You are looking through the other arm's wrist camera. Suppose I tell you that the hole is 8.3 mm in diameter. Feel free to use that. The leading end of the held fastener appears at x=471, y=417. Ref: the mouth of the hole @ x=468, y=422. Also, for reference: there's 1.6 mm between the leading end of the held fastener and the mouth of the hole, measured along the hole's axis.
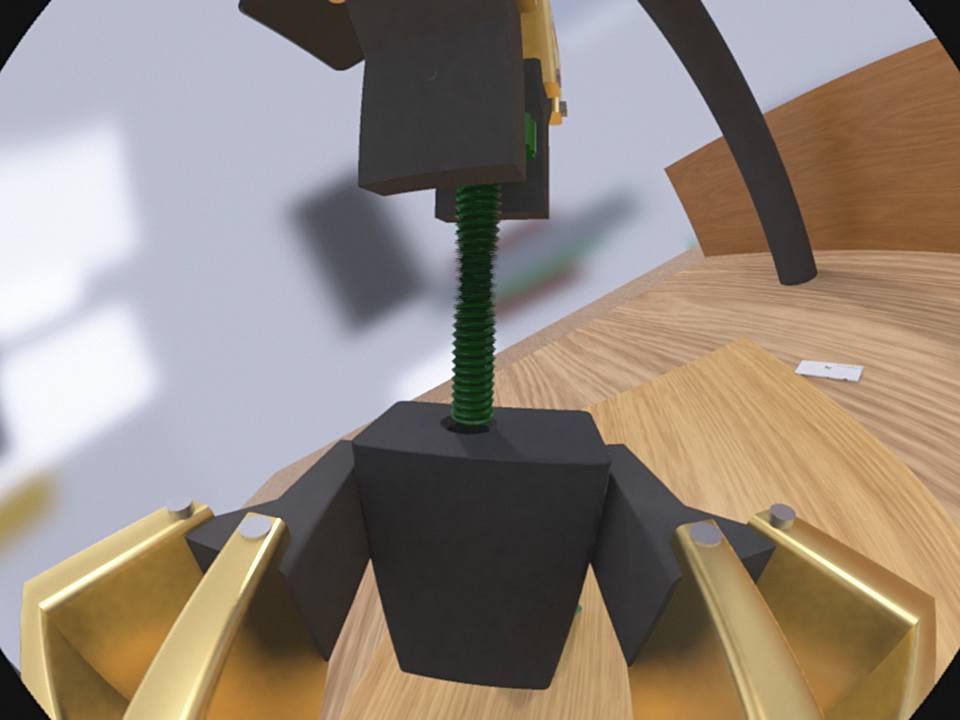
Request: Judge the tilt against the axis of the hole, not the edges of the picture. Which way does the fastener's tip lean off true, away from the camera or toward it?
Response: Away
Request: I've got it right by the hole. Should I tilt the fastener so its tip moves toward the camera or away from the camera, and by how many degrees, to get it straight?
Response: Tip toward the camera, 2°
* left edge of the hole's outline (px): x=447, y=422
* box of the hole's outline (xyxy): [447, 415, 490, 431]
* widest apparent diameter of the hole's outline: 43 px
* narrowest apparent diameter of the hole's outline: 16 px
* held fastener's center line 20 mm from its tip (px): x=475, y=309
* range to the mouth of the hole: 6.7 cm
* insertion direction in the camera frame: [-0.01, 0.98, 0.19]
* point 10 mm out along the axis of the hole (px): x=469, y=372
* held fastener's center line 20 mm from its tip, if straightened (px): x=473, y=309
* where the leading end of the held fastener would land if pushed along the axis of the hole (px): x=471, y=425
